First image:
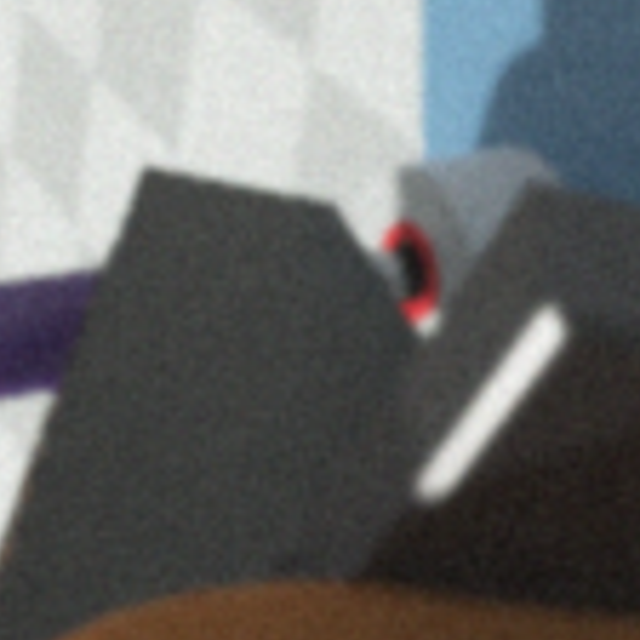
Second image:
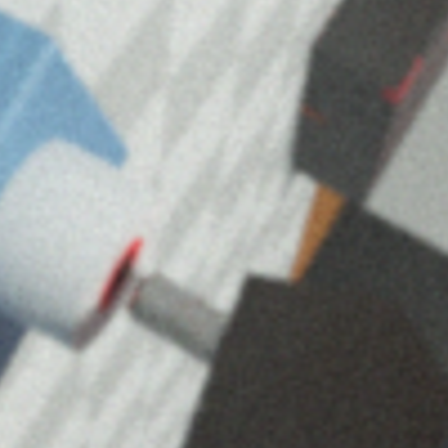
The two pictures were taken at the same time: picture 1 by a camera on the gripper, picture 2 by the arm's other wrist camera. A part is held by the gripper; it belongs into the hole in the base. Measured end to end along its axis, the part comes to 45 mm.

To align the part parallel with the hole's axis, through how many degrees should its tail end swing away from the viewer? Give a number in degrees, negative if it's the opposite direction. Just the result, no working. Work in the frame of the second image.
-2
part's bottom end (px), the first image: (390, 278)
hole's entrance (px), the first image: (408, 270)
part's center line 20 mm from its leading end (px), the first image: (182, 311)
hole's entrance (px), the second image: (119, 274)
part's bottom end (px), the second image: (136, 291)
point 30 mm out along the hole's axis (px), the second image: (382, 421)
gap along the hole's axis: 2.4 mm
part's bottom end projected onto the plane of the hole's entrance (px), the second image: (116, 280)
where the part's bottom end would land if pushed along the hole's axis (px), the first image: (413, 273)
